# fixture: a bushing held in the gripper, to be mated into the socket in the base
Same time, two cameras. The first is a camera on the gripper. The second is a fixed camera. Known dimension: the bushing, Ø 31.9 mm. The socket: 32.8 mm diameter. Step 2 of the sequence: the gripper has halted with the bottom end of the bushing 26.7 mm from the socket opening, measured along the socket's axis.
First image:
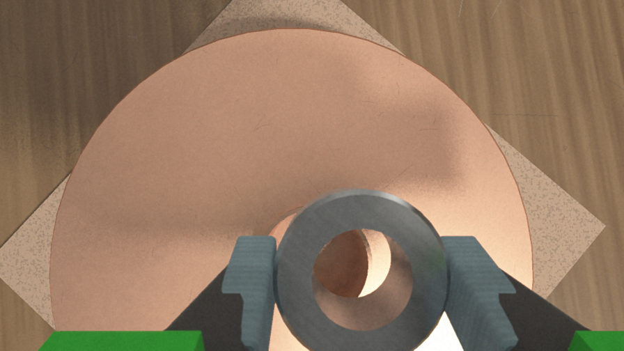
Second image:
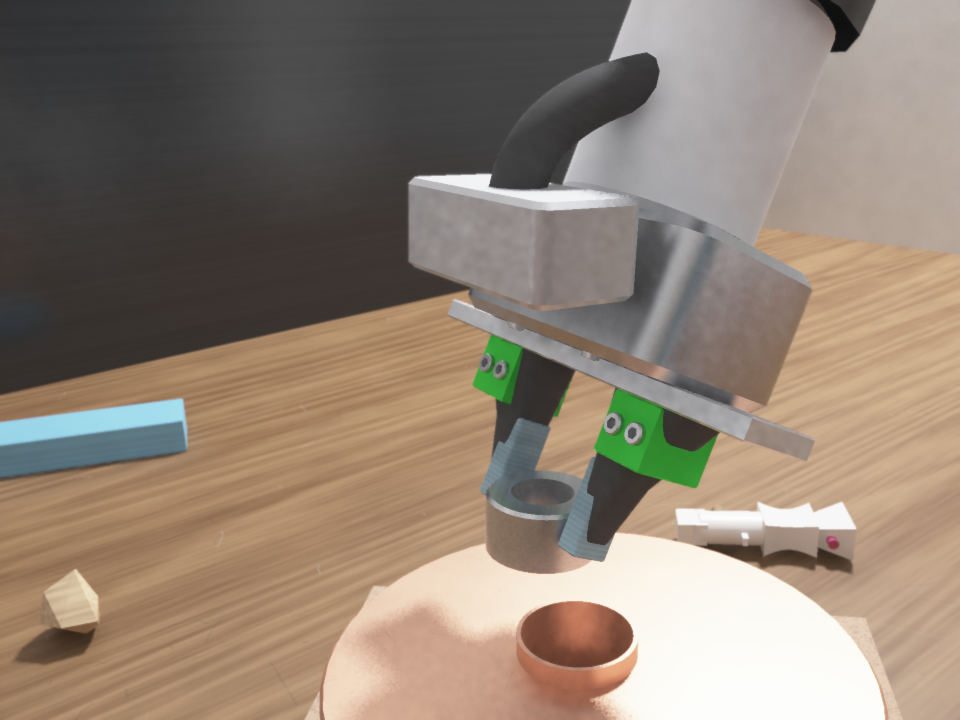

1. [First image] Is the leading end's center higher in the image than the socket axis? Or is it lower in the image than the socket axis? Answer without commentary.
higher

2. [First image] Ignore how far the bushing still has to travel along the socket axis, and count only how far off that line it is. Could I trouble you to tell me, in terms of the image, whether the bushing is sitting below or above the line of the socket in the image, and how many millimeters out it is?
Above, 6.4 mm

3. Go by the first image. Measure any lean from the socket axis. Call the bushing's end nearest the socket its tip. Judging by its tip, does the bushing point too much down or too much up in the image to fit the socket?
up

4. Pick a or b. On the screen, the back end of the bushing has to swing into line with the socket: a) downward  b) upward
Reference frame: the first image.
b

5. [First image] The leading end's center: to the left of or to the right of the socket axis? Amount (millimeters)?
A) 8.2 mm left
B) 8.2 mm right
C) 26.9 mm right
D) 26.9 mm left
B

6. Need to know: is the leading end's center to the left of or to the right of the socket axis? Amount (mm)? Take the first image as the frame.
8.2 mm right
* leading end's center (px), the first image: (351, 257)
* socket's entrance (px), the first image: (314, 264)
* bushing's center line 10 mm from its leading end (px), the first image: (357, 269)
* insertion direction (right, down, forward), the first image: [0.00, 0.07, 1.00]
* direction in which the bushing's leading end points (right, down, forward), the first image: [0.00, 0.01, 1.00]
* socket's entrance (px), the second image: (576, 632)
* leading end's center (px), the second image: (541, 545)
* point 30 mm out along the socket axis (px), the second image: (576, 540)
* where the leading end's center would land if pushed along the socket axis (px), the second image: (542, 626)
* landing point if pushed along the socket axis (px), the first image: (341, 242)
